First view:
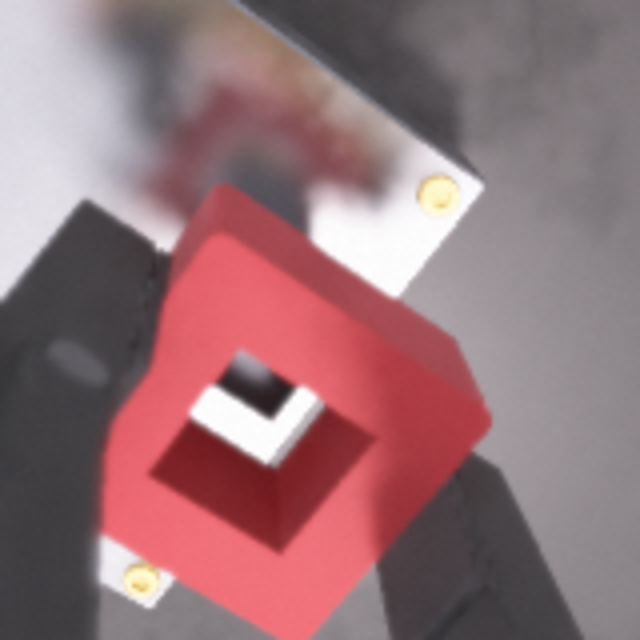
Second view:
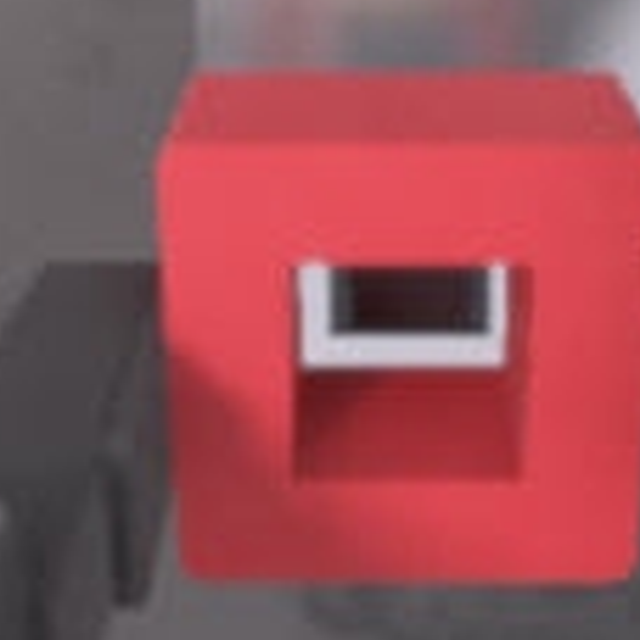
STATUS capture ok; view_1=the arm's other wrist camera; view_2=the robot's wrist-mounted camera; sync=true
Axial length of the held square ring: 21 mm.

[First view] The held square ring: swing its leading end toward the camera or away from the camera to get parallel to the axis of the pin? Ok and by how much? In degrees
toward, 0.1°
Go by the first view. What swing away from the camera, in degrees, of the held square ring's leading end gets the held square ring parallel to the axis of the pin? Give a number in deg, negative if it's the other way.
-0.1
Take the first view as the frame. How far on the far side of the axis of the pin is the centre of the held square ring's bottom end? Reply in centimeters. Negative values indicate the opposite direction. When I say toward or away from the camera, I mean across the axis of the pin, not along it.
+0.1
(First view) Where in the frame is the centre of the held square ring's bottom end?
(258, 377)
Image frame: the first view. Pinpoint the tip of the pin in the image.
(258, 357)
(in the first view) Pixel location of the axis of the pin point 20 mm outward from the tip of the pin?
(260, 427)
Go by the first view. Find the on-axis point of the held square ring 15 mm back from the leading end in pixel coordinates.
(260, 431)
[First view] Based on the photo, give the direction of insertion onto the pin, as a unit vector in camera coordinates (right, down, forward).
[0.00, -0.42, 0.91]
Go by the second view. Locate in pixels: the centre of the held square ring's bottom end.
(403, 273)
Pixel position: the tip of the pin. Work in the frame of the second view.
(410, 268)
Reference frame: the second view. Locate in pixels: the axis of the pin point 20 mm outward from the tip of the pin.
(416, 362)
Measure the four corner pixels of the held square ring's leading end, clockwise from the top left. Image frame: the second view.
(186, 70), (625, 70), (598, 455), (204, 455)
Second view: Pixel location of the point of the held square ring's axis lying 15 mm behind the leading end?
(408, 343)
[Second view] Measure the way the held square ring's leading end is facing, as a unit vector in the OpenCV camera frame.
[0.00, -0.42, 0.91]
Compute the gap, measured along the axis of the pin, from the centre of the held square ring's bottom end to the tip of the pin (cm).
0.4 cm
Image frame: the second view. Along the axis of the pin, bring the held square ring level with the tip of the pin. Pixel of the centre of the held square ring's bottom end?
(402, 258)
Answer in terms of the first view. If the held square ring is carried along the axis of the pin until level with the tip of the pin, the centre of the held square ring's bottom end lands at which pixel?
(258, 366)
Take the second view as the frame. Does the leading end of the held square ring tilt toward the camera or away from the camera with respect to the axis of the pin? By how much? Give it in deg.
0.0°
